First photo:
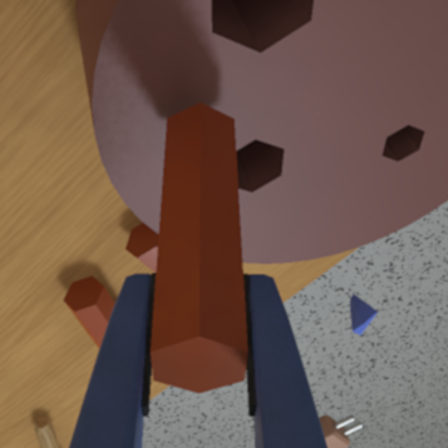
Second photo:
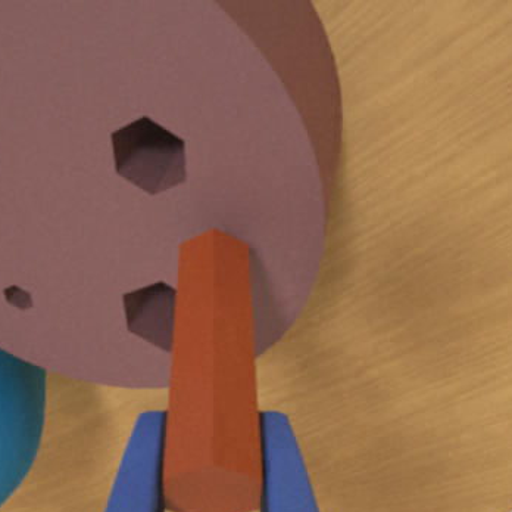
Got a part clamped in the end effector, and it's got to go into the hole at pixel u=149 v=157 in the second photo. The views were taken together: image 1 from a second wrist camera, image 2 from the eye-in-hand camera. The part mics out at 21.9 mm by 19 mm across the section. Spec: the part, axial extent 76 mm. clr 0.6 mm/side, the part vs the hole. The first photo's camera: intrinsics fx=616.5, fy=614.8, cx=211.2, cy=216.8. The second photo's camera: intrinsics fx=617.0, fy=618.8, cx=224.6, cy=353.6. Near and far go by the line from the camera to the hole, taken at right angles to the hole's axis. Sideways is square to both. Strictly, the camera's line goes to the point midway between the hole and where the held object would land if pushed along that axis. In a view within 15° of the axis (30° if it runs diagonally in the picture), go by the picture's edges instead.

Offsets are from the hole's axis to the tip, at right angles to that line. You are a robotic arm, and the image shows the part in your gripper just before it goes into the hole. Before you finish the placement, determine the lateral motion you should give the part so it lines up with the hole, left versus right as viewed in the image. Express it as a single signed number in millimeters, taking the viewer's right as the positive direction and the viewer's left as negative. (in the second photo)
-28.0 mm
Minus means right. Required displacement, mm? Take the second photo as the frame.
28.0 mm
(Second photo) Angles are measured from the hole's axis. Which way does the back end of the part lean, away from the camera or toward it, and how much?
Toward the camera, 5 degrees.
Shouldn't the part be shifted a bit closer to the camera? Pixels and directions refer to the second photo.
Yes
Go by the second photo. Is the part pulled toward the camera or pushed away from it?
pushed
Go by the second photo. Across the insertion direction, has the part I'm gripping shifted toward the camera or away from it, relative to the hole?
It has shifted away from the camera.
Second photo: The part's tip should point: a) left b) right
b
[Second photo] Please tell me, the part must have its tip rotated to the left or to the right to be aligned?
To the right.
